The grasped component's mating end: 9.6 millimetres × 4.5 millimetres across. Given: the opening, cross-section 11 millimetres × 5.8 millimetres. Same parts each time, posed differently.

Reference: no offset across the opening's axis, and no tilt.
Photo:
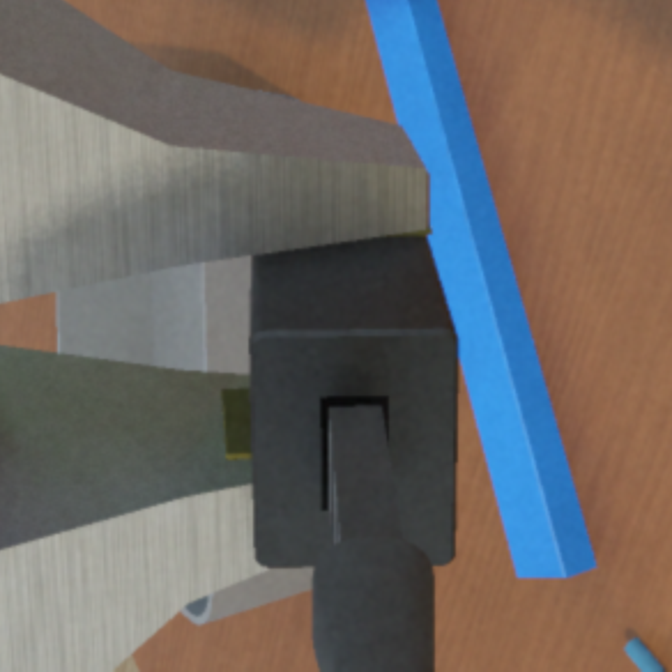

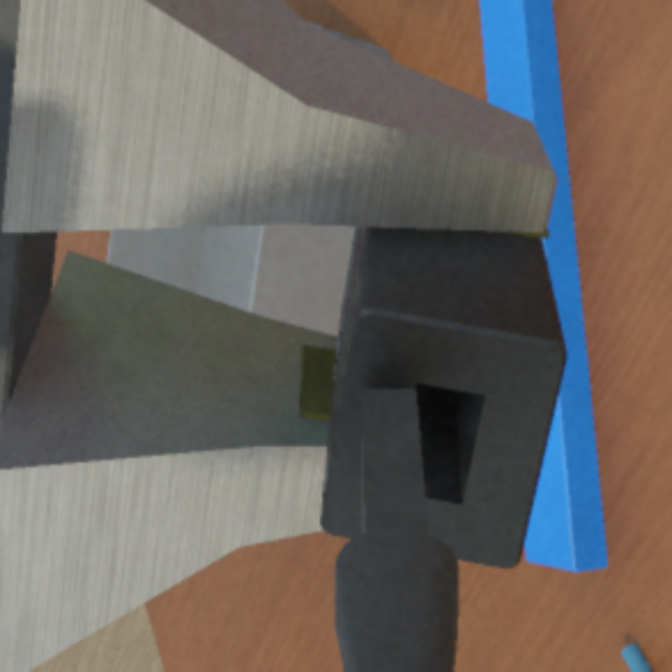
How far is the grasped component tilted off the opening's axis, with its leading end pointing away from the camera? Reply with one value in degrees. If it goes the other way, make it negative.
0
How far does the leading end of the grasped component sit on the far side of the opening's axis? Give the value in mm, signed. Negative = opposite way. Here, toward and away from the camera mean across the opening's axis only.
-1
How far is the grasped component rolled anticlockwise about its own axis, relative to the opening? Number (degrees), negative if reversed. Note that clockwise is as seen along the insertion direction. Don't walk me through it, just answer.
9
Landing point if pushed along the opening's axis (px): (388, 433)
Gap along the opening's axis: 0 mm
